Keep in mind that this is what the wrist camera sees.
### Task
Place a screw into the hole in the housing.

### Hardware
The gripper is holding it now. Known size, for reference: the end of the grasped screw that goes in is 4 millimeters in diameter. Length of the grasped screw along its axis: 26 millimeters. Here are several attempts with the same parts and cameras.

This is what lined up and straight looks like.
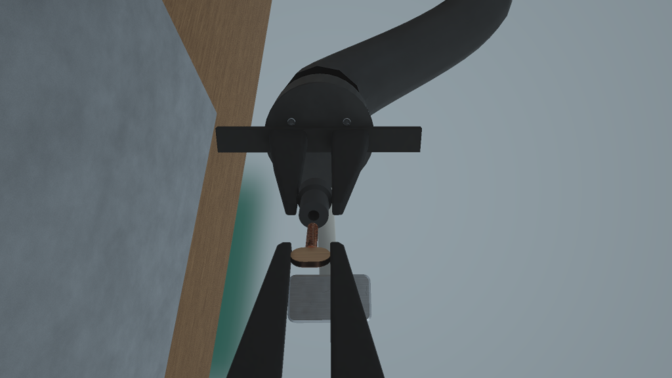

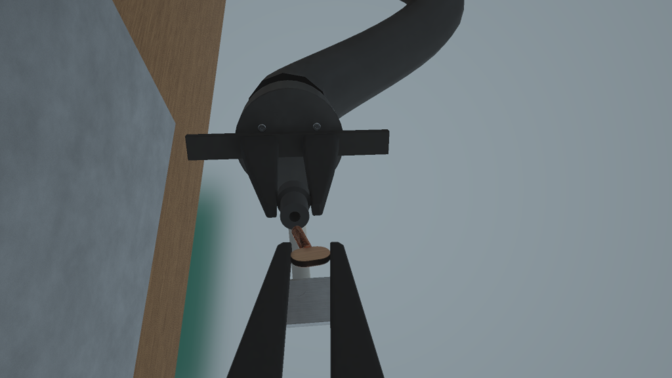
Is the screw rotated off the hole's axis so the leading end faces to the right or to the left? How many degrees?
Left, 11 deg
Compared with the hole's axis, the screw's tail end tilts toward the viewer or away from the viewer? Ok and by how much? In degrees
Toward, 2 deg
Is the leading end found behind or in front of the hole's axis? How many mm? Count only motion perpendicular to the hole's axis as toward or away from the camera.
In front, 1 mm
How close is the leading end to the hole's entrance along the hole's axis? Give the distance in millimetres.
14 mm

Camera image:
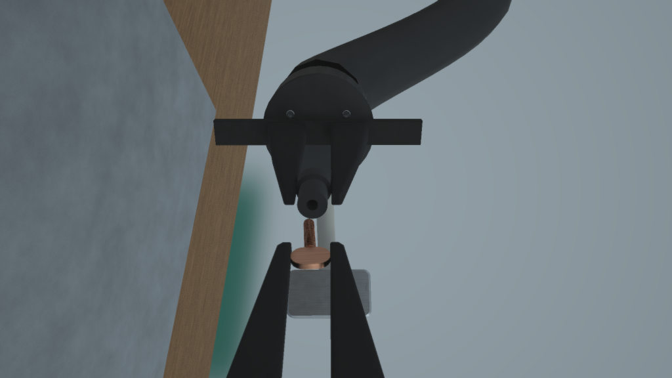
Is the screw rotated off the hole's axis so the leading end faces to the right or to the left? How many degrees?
Left, 4 deg
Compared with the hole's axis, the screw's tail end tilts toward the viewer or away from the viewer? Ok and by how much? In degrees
Away, 6 deg
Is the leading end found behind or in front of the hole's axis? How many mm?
Behind, 3 mm
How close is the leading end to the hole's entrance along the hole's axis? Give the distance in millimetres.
8 mm

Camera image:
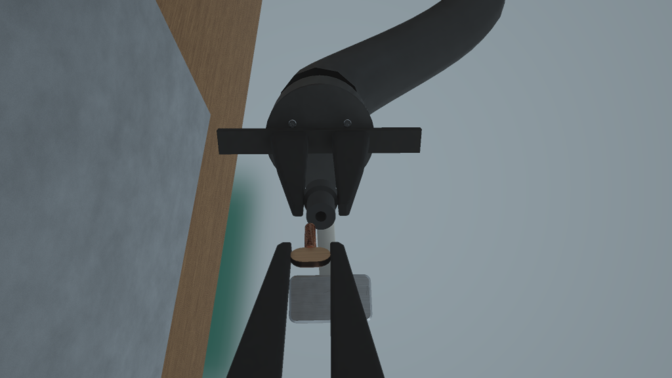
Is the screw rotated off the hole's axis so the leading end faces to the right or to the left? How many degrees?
Left, 2 deg
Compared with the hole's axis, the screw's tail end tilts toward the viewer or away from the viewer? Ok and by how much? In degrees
0 deg
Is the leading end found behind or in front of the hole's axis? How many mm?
In front, 1 mm
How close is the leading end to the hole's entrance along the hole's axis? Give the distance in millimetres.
11 mm

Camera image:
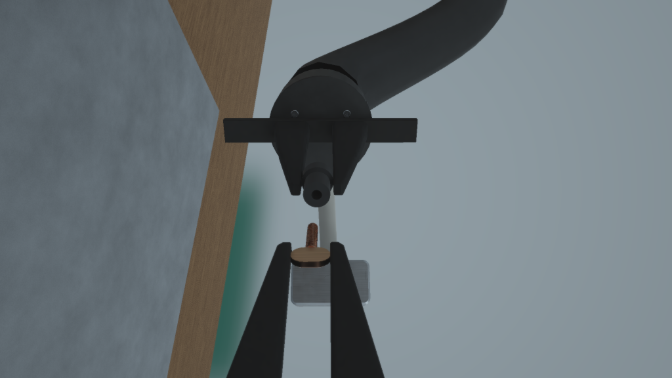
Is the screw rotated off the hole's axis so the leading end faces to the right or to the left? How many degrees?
0 deg
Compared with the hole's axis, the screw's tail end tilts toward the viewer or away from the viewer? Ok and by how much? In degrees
0 deg
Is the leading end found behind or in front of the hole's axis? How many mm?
Behind, 1 mm
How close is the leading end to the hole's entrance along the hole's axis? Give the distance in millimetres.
28 mm

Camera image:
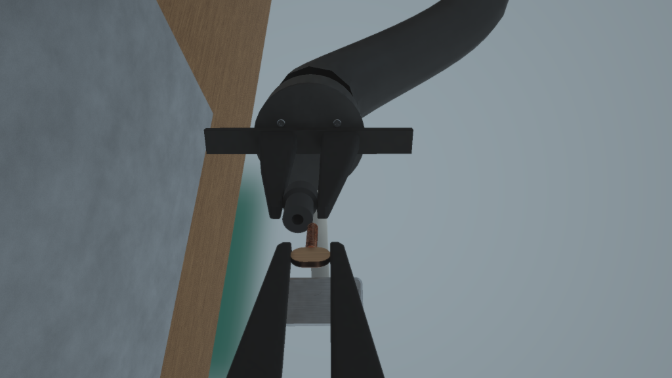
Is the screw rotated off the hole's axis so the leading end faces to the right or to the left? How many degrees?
0 deg
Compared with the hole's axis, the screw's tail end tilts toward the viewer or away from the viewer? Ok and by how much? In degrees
0 deg
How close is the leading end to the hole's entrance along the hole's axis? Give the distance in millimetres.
6 mm

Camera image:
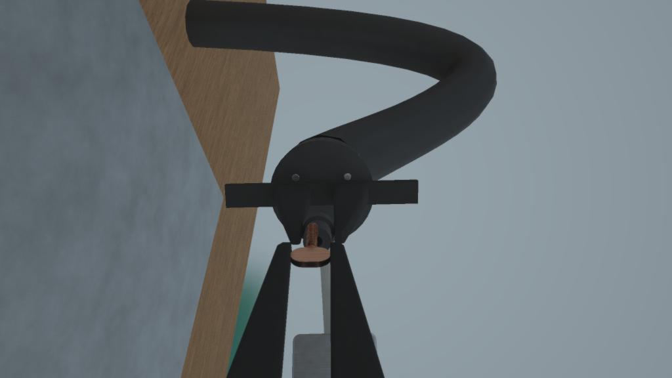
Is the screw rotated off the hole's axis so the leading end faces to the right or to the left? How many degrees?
Left, 2 deg
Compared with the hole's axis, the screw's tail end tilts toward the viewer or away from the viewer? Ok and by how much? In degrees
Away, 12 deg
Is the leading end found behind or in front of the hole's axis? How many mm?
In front, 10 mm
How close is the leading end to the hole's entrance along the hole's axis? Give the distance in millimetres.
17 mm

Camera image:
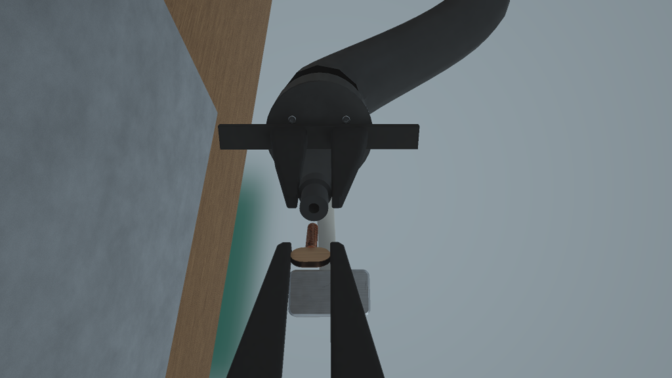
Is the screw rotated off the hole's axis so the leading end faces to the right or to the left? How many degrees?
0 deg
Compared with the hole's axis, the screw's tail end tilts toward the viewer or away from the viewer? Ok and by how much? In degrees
0 deg
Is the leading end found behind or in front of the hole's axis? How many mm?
0 mm
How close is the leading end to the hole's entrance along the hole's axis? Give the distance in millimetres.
17 mm
